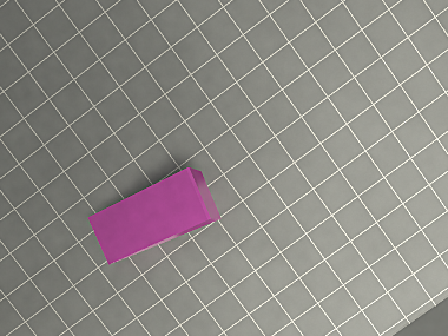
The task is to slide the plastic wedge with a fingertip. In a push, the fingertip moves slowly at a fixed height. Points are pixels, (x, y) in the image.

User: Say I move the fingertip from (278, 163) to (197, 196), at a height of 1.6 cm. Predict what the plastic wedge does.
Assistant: It slides along with almost no turn.
